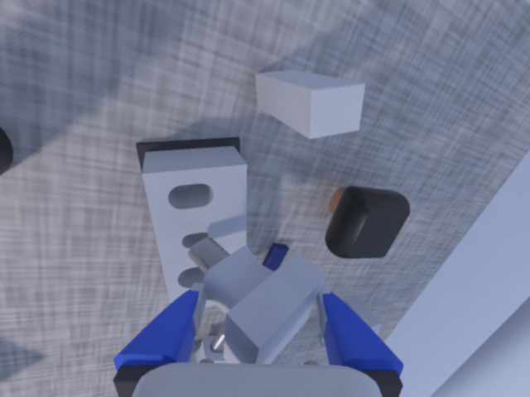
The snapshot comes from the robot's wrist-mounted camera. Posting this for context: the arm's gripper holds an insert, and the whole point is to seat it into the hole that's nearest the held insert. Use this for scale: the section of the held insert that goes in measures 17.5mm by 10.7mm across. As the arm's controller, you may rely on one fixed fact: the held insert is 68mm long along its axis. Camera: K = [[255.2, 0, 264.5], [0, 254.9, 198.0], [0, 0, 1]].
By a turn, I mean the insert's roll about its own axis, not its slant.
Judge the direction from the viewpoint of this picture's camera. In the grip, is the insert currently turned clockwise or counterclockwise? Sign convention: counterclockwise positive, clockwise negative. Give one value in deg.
-8.4
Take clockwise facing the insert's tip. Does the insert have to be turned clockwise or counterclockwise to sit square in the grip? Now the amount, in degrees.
Clockwise, 8.4°
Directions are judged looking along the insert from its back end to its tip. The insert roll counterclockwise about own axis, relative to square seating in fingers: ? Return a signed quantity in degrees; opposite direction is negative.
-8.4
